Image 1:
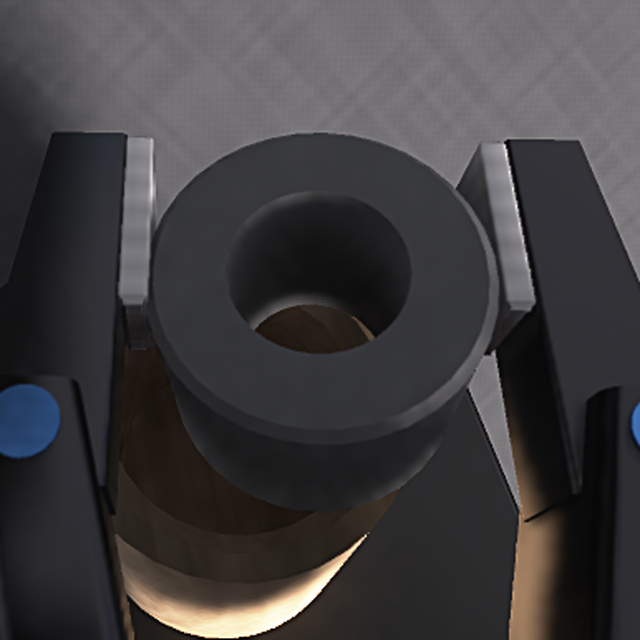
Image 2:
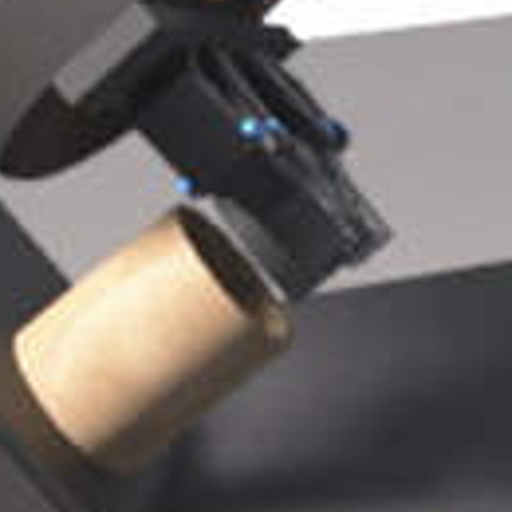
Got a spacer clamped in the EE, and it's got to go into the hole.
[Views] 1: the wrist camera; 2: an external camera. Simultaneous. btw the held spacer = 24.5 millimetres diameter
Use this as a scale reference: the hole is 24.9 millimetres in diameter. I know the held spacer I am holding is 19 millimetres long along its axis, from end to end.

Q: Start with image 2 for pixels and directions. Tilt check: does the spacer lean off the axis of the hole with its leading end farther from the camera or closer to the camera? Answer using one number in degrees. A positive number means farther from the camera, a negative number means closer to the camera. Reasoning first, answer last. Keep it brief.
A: If it were straight, the spacer would be seen about 77° from end-on
It's seen about 84° from end-on
Its rear end leans 84 - 77 = 7° farther from the camera, so its leading end points closer to the camera
Answer: -7
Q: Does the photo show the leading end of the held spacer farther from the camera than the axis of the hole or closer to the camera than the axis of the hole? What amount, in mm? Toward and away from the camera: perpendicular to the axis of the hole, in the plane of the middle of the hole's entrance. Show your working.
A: Image 2: leading end at (255, 251), hole at (235, 273)
Image 1: leading end at (312, 369), hole at (237, 395)
Let g be the gap along the axis, d the offset away from image 2's camera, and s the offset downward in image 2
s ≈ -0.8 mm
In image 2 it looks 5.4 mm out along the axis: 0.97 g + 0.23 d = 5.4
In image 1 it looks 6.1 mm across the axis (right is positive): -0.96 d - 0.28 s = 6.1
Solving: g = 7.0 mm, d = -6.1 mm
Answer: Closer, 6.1 mm
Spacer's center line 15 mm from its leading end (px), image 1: (315, 293)
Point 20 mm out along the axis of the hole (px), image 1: (252, 300)
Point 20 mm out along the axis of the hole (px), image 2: (317, 206)
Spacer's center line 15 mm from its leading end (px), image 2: (319, 199)
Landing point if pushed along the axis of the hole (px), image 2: (226, 275)
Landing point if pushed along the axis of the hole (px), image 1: (302, 397)
